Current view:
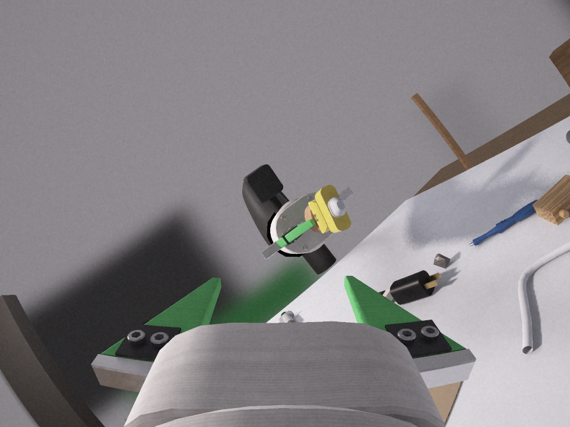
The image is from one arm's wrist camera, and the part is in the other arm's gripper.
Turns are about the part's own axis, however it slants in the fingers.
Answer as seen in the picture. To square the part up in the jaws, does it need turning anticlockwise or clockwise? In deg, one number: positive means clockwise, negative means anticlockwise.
-12

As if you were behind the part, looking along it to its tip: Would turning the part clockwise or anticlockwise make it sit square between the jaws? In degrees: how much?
12 degrees clockwise
